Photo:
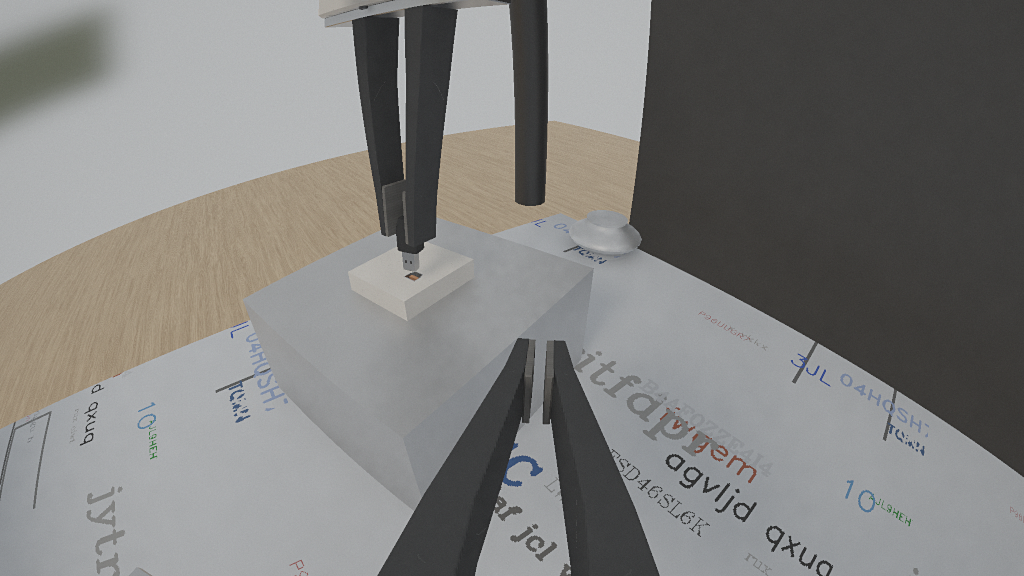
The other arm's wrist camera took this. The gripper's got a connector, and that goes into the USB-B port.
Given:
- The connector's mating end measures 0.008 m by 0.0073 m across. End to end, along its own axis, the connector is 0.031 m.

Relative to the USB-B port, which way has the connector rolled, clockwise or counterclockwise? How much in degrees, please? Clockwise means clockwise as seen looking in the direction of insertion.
Can't tell exactly from this view: somewhere between 2° clockwise and 33° counterclockwise. A closer look or another angle would help.

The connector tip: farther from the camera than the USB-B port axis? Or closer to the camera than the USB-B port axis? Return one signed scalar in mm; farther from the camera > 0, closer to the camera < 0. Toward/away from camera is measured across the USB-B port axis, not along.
-5

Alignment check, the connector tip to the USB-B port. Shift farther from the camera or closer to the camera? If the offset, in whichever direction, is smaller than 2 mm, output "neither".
farther
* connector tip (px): (412, 268)
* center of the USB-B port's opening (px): (414, 275)
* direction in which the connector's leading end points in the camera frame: [-0.04, 0.86, 0.51]
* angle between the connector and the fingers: 0°
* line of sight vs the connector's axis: 62°
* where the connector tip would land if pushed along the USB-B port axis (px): (414, 280)
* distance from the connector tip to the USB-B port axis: 5 mm
